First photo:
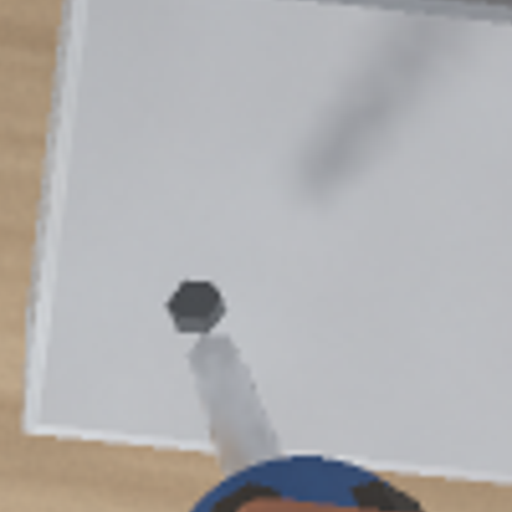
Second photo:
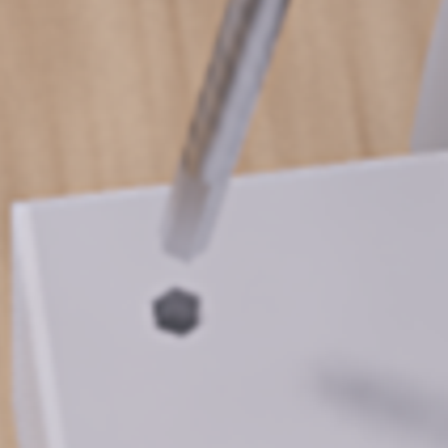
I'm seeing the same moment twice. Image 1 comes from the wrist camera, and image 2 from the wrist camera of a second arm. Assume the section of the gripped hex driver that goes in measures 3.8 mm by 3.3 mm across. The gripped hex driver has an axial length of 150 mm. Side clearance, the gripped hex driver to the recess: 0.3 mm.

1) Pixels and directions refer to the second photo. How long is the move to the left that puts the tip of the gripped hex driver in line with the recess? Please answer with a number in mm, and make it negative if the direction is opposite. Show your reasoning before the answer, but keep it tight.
Tip at (182, 241), recess at (178, 311)
Gap along the axis ≈ 11.3 mm
Pushed straight in, it lands at (172, 322)
Its miss has a component of 4.4 px to the left
Scale that way ≈ 12.95 px/mm
Offset = 4.4 / 12.95 = 0.3 mm
Final answer: -0.3
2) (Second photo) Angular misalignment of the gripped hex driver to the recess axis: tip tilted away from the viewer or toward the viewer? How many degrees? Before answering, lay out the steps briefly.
Tip at (182, 241)
20 mm back along its center line: (237, 67)
If it were straight, that would be at (202, 71)
The difference has a component of 8.9 px away from the viewer
At about 13.55 px/mm, that's 8.9 / 13.55 = 0.7 mm
Its rear end leans asin(0.7 / 20) = 2° that way, so its tip points toward the viewer
Final answer: Toward, 2°
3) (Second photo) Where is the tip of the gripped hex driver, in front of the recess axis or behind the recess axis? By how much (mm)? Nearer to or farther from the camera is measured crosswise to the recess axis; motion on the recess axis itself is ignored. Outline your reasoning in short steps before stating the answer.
The second photo: tip at (182, 241), recess at (178, 311)
The first photo: tip at (213, 357), recess at (196, 307)
Let g be the gap along the axis, d the offset away from the second photo's camera, and s the offset to the right in the second photo
s ≈ -0.3 mm
In the second photo it looks 4.9 mm out along the axis: 0.51 g + 0.86 d = 4.9
In the first photo it looks 3.7 mm out along the axis: 0.26 g - 0.49 d - 0.83 s = 3.7
Solving: g = 11.3 mm, d = -1.0 mm
Final answer: In front, 1.0 mm
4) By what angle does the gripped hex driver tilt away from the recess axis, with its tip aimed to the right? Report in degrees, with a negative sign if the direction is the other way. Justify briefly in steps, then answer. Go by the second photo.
Tip at (182, 241)
20 mm back along its center line: (237, 67)
If it were straight, that would be at (202, 71)
The difference has a component of 34.6 px to the right
At about 15.46 px/mm, that's 34.6 / 15.46 = 2.2 mm
Its rear end leans asin(2.2 / 20) = 6° that way, so its tip points to the left
Final answer: -6
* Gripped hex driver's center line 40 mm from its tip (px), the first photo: (253, 464)
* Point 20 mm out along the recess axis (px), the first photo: (208, 382)
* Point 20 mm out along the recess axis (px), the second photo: (196, 160)
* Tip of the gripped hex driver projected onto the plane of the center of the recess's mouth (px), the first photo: (206, 316)
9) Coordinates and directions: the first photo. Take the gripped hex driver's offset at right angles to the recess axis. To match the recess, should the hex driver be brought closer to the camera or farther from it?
Closer
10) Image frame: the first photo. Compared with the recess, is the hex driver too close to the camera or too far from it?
Too far
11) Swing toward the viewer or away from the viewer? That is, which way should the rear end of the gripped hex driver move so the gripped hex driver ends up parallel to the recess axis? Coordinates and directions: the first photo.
Away
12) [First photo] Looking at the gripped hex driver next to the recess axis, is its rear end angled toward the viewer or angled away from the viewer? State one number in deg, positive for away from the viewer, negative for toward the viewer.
-6
